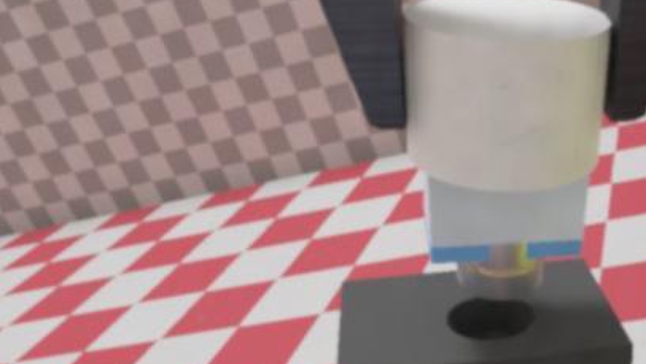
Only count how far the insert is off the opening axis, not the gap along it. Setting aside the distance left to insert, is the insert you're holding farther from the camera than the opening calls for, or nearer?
Farther
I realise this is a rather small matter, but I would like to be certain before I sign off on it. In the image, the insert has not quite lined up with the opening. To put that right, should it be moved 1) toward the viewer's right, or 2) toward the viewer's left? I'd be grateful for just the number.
2
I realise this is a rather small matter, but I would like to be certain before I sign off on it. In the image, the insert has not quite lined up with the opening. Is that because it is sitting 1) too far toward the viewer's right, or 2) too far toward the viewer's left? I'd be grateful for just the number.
1
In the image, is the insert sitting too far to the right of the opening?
Yes
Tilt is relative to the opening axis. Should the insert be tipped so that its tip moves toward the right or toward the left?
Its tip should move toward the right.
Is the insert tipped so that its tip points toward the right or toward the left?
Its tip points toward the left.
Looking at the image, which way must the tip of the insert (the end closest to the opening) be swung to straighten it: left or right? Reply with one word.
right
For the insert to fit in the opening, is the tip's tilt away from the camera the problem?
Yes
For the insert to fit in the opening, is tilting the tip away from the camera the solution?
No
